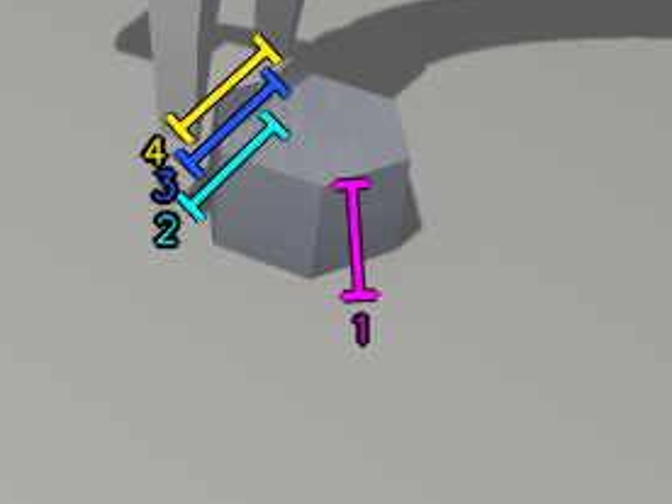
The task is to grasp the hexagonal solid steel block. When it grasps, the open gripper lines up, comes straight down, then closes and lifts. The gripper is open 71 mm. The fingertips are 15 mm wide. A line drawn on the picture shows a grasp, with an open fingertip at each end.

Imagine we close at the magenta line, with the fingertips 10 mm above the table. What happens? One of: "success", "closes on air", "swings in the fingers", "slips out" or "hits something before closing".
hits something before closing
